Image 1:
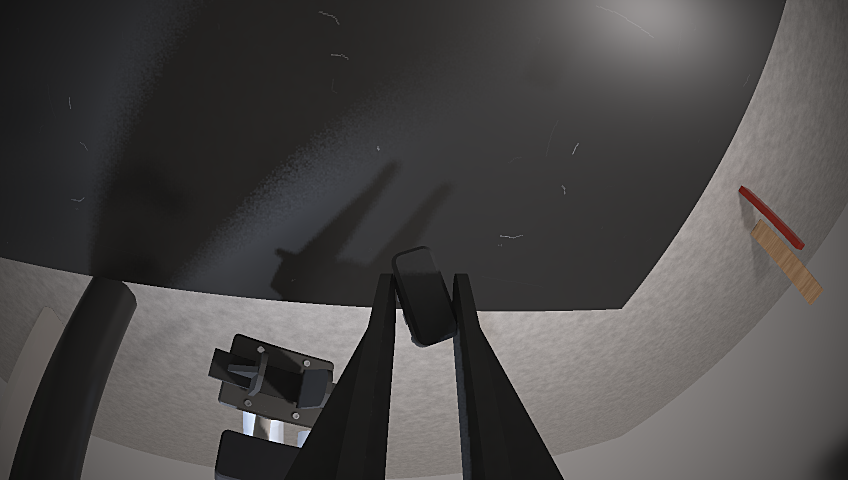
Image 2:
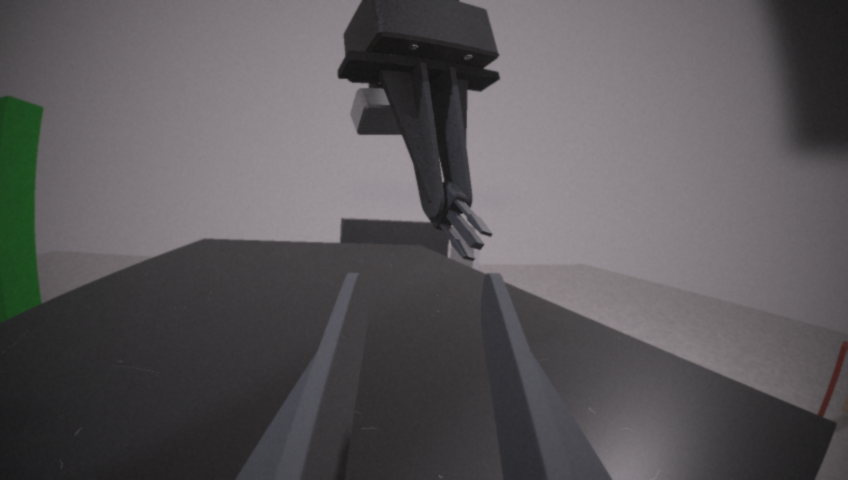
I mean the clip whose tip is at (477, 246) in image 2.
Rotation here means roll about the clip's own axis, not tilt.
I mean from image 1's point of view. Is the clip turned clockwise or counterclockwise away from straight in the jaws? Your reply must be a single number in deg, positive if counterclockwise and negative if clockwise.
20
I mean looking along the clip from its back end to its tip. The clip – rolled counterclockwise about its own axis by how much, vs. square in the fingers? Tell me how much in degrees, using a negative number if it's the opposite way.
20
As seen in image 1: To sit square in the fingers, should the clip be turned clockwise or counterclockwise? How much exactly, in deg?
Clockwise, 20°
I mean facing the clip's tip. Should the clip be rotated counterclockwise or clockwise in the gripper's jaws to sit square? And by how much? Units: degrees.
Counterclockwise, 20°
